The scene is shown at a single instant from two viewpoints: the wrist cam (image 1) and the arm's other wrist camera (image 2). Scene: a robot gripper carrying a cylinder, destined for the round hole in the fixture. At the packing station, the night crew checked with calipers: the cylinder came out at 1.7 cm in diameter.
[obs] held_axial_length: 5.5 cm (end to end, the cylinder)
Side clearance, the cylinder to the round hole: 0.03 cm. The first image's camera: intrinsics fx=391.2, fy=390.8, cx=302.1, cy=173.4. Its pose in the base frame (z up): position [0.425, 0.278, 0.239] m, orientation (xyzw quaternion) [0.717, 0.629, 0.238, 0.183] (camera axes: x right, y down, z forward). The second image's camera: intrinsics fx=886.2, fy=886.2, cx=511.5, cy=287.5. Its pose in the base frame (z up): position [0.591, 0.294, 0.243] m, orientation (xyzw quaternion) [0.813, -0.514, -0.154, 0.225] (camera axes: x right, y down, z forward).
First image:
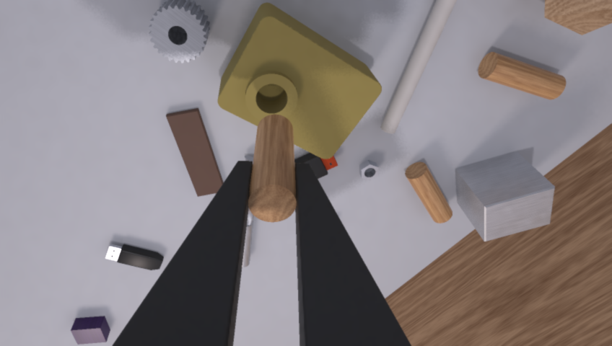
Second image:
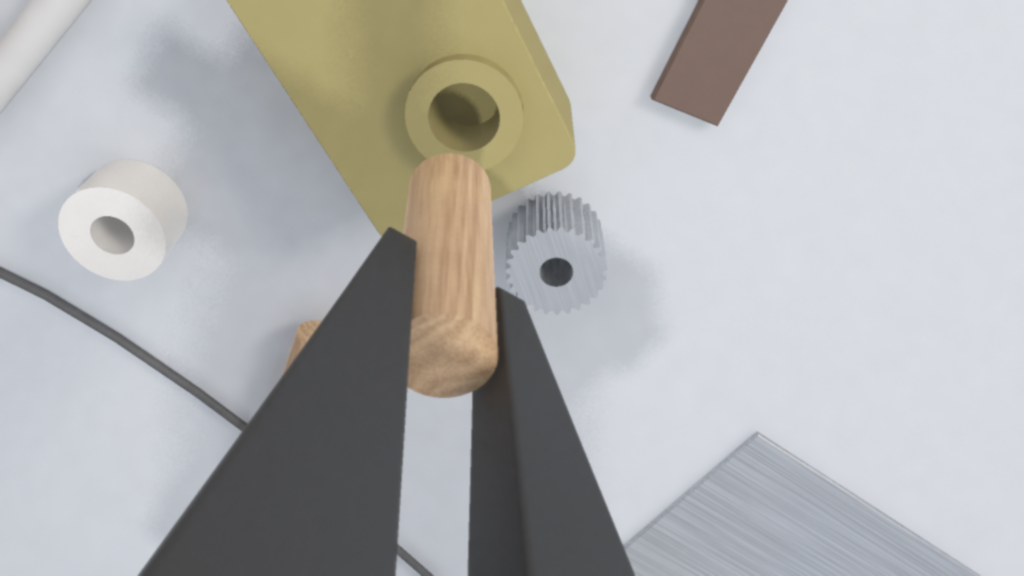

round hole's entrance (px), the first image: (271, 99)
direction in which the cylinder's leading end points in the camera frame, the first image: [-0.04, -0.56, 0.83]
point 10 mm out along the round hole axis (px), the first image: (272, 106)
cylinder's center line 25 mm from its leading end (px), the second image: (447, 254)
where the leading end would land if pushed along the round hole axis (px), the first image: (271, 97)
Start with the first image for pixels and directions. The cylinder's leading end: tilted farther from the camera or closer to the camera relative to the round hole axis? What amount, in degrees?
1° farther
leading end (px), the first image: (275, 130)
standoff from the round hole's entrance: 39 mm
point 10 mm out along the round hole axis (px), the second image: (461, 133)
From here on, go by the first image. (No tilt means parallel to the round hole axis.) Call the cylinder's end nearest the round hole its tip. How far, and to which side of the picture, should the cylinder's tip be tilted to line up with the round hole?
4° to the left
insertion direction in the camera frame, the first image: [-0.11, -0.56, 0.82]
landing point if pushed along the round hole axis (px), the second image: (462, 121)
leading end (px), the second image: (449, 190)
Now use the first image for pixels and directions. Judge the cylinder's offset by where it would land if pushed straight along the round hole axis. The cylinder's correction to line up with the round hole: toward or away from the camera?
Away
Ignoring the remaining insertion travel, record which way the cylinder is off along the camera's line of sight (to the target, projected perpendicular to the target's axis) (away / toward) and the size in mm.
Toward, 1 mm
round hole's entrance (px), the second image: (464, 118)
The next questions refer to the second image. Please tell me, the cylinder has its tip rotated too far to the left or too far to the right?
Too far to the left.
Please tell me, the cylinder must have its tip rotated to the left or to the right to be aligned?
To the right.
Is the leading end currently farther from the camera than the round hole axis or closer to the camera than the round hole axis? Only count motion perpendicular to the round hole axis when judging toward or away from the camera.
farther
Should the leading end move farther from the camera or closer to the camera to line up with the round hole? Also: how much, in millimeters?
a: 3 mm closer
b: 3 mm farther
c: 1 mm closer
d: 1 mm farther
c
